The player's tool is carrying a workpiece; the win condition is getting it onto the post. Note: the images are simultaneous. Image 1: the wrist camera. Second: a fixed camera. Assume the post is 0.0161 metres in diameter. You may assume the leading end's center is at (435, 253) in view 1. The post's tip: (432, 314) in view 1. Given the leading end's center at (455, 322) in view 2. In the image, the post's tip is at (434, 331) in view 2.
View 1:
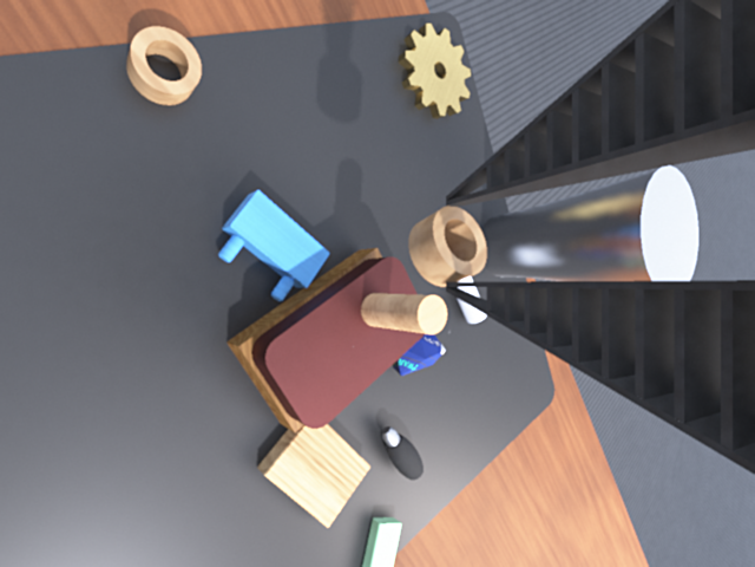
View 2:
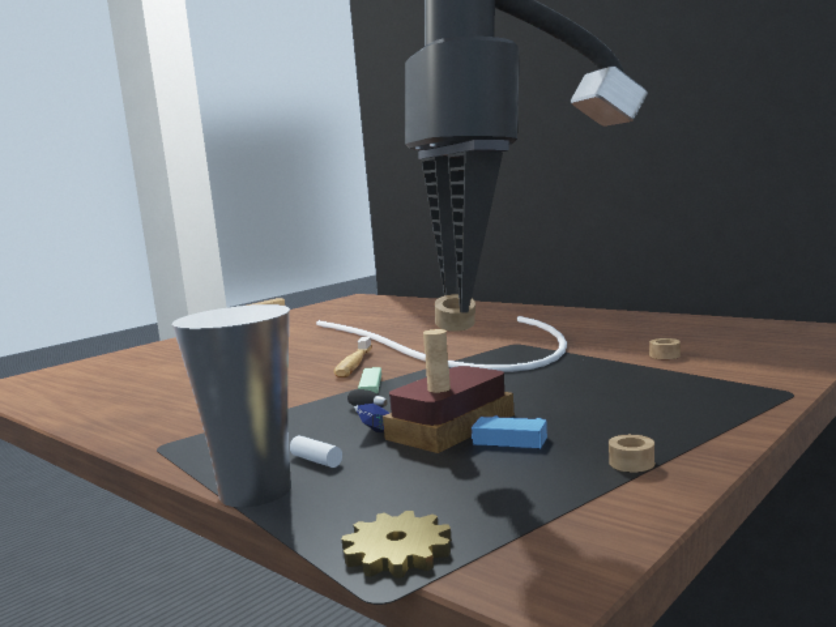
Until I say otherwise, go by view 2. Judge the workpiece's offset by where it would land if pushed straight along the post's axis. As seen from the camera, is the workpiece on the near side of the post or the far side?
near
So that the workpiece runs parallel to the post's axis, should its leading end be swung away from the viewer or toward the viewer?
Toward
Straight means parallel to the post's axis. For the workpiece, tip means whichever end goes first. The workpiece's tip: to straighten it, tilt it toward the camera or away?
Toward, by 17°.
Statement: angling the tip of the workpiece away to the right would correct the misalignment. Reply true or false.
true
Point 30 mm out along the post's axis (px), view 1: (489, 319)
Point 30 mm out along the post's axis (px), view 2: (431, 289)
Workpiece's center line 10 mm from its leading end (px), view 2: (454, 308)
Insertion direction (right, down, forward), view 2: [0.09, 0.98, 0.19]
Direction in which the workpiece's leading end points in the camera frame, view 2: [0.03, 0.89, 0.46]
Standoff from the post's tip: 1.02 cm
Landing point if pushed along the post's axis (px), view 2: (456, 336)
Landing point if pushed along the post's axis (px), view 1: (418, 254)
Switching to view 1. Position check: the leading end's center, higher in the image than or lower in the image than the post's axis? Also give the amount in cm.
2.45 cm higher
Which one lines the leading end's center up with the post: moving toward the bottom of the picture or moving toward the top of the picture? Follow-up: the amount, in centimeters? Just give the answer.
2.45 cm down
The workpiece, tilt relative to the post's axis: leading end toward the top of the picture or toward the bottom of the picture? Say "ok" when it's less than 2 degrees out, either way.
Down
